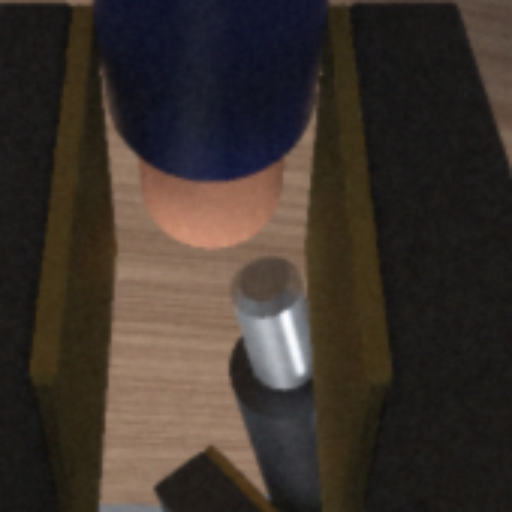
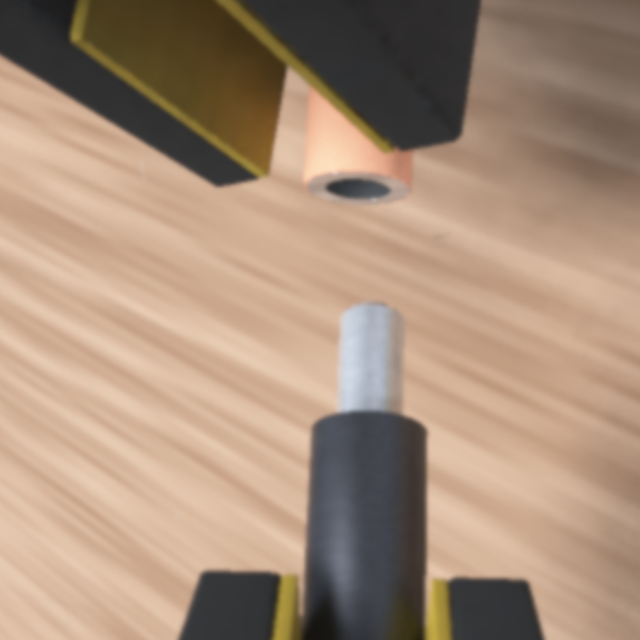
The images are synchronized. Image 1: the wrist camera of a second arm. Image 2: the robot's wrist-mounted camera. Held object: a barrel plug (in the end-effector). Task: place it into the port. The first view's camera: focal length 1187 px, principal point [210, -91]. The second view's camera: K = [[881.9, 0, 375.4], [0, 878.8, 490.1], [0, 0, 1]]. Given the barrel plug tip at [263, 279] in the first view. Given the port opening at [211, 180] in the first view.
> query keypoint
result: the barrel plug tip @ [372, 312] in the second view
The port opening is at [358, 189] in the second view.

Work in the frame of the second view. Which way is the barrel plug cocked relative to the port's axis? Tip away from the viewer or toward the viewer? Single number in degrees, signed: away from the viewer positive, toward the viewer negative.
18
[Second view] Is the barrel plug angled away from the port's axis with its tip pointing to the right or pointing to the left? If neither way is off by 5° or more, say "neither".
neither
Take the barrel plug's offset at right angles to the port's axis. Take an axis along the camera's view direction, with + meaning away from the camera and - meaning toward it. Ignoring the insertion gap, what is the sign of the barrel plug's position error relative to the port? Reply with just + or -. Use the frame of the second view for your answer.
-
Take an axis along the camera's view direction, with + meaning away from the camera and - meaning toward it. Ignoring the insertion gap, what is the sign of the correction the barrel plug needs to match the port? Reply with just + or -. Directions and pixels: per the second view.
+
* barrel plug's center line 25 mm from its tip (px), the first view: [312, 454]
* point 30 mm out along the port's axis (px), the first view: [212, 333]
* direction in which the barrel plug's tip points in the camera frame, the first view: [-0.20, -0.79, -0.58]
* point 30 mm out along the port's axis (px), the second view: [343, 521]
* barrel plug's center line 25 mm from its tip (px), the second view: [364, 601]
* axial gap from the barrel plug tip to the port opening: 0.012 m
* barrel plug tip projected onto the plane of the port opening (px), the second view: [379, 174]
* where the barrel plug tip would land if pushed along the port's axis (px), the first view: [269, 212]
